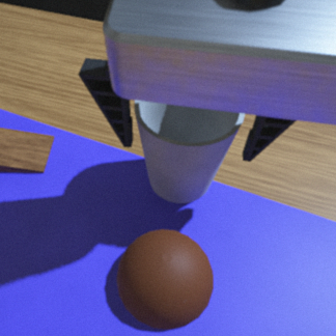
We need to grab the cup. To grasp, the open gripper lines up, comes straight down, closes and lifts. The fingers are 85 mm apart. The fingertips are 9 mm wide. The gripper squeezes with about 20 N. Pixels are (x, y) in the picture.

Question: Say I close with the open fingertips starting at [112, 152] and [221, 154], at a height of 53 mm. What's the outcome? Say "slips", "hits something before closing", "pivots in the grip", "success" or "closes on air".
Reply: hits something before closing
